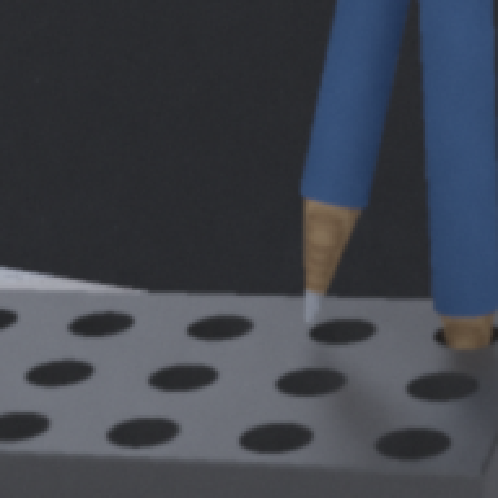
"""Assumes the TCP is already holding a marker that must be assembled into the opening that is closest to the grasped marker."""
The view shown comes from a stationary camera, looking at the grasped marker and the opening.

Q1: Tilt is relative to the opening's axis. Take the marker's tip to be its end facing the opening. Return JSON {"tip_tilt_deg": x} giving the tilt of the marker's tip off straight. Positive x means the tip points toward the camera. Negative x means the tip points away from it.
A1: {"tip_tilt_deg": 8.1}
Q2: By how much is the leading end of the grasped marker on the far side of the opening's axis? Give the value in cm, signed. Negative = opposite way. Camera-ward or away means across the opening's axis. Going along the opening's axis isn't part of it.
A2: -0.05
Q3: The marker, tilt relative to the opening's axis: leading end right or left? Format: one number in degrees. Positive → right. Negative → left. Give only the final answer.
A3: -15.1
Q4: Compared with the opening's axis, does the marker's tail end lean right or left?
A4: right
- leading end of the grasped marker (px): (309, 321)
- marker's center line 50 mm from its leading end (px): (348, 125)
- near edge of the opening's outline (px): (343, 344)
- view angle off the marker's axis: 77.0 deg
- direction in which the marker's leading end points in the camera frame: [-0.19, 0.91, 0.37]
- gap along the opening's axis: 0.36 cm
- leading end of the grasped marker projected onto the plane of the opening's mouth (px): (310, 334)
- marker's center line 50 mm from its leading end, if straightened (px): (295, 128)
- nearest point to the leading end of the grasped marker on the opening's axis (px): (341, 318)
